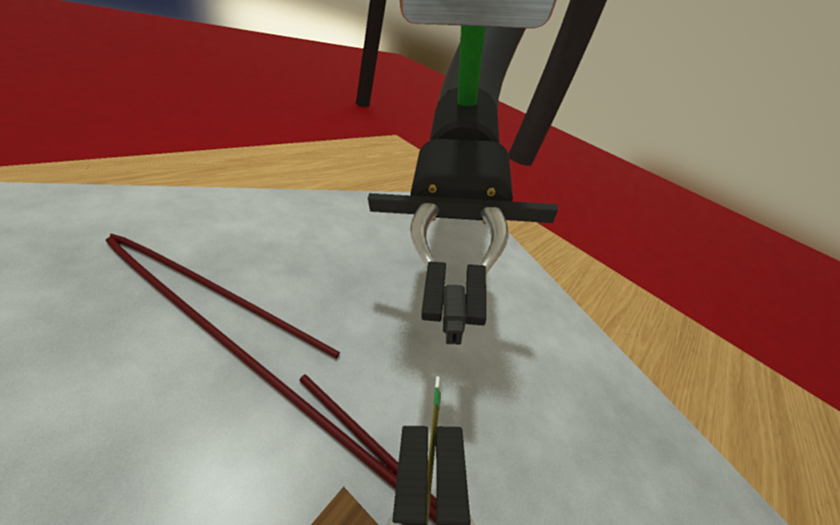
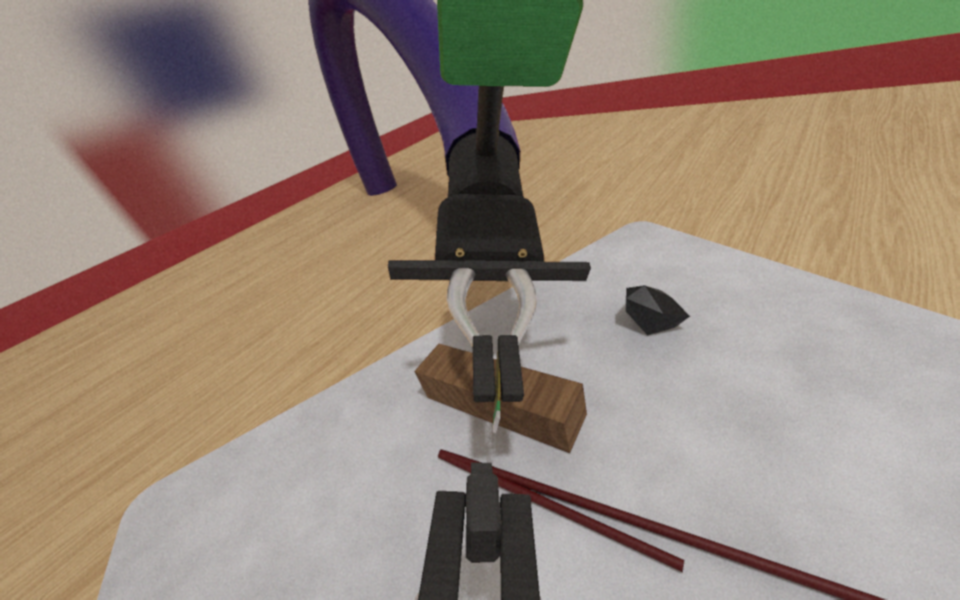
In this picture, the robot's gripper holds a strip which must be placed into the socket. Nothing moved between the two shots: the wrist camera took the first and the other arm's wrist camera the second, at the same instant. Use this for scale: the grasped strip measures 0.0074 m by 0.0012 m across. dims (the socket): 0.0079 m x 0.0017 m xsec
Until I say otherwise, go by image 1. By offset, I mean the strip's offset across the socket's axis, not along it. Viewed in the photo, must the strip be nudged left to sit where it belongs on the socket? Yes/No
No

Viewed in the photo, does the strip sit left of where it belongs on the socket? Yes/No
Yes

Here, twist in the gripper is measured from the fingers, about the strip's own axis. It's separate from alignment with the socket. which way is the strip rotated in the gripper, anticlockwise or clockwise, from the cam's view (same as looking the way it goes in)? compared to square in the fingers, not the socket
anticlockwise

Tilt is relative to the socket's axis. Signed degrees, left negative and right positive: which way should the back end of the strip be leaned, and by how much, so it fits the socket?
+5°

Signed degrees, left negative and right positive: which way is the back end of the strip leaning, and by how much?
-5°

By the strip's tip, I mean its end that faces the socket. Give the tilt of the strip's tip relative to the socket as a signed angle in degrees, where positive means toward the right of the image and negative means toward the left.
+5°

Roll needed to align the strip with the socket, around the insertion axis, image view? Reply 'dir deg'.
cw 10

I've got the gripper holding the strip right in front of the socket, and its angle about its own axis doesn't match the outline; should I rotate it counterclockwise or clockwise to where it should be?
Rotate it 10° clockwise.

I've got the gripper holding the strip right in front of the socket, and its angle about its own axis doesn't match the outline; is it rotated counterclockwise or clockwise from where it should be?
It's rotated 10° counterclockwise from where it should be.

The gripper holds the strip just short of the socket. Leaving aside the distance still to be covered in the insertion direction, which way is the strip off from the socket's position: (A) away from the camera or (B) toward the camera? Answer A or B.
B

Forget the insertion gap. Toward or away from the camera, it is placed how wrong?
Too much toward the camera

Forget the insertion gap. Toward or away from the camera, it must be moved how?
Away from the camera
